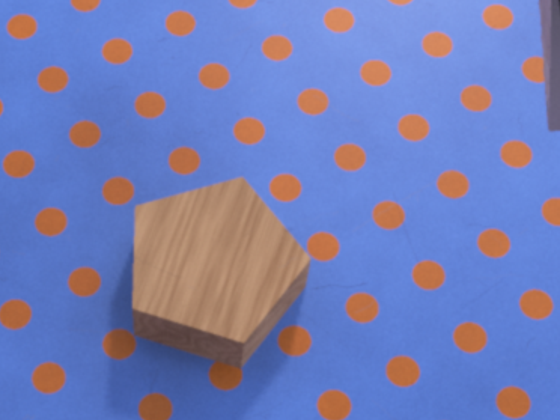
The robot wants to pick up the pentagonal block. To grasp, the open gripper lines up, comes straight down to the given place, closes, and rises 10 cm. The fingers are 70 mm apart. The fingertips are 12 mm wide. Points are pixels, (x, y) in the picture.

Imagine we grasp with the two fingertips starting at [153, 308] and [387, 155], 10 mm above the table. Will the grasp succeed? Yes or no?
No
